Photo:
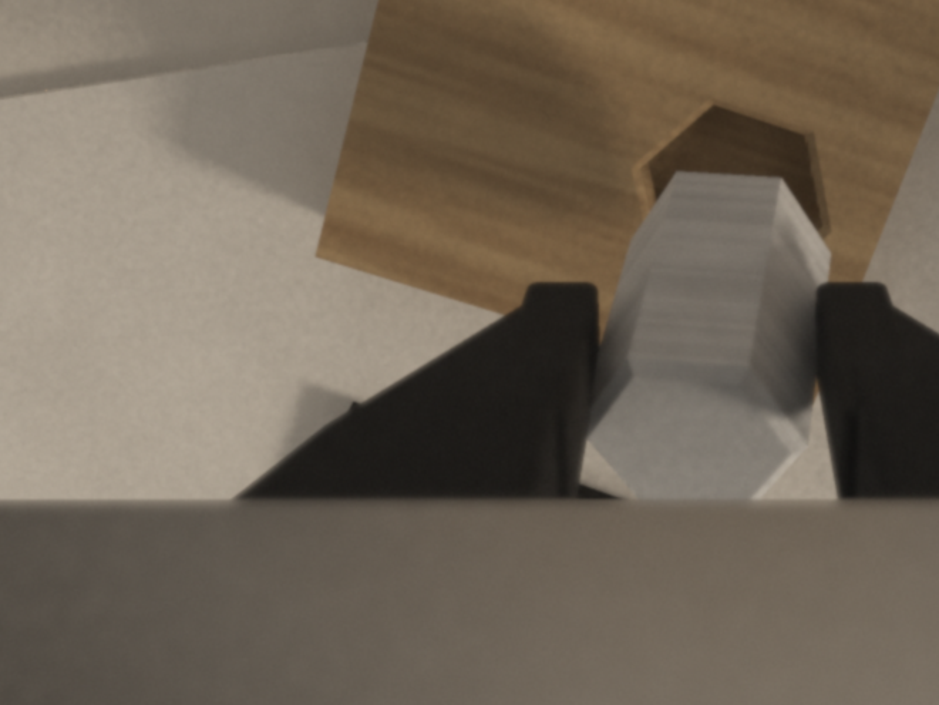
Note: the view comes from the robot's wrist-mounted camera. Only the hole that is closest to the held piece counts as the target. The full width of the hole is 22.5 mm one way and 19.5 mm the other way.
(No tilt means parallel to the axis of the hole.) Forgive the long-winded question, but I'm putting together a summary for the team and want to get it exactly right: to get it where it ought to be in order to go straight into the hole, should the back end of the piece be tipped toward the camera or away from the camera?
Toward
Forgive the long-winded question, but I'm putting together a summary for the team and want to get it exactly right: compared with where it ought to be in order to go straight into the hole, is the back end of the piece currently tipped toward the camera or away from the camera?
Away
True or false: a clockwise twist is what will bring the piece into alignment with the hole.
True
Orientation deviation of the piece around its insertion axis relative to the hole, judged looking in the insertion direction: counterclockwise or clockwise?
counterclockwise
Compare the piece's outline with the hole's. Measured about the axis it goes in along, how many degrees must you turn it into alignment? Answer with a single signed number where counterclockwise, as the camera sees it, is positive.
-19 degrees
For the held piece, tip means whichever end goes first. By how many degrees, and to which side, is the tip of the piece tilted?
9° to the right
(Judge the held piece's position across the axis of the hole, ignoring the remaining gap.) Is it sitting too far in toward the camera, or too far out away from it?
Too far out away from it
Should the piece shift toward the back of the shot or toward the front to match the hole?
Toward the front
